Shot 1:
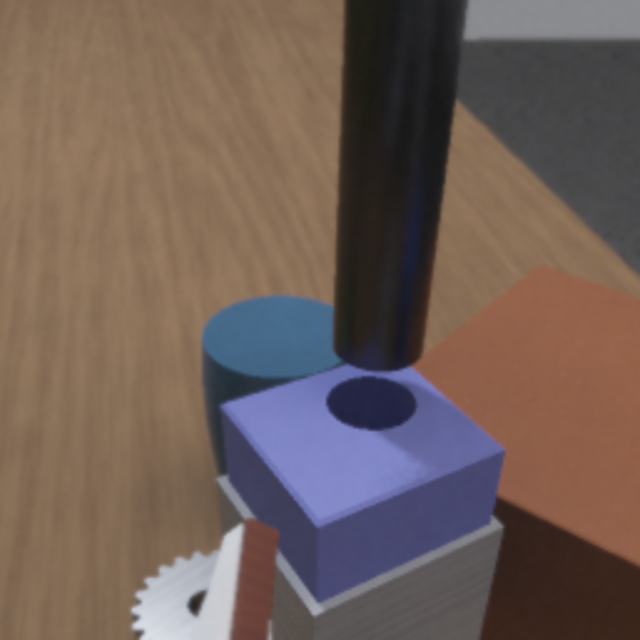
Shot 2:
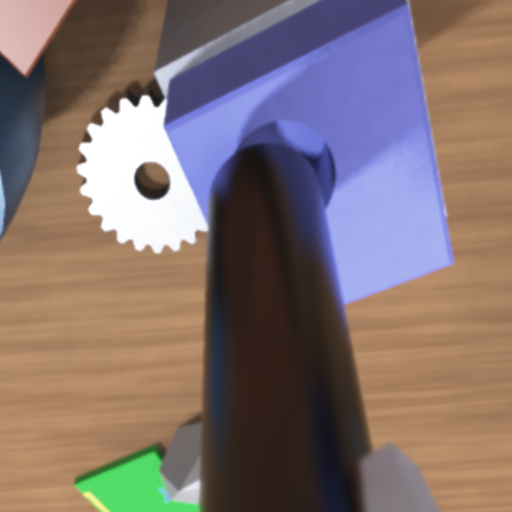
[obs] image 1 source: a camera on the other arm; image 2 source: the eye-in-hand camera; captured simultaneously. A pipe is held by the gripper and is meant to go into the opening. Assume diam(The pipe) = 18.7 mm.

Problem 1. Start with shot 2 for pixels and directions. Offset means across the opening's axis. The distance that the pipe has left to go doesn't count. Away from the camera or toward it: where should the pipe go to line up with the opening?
Away from it
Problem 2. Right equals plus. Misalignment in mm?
-3.0 mm
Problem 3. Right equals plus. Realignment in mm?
3.0 mm
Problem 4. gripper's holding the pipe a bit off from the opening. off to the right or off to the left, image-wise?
to the left
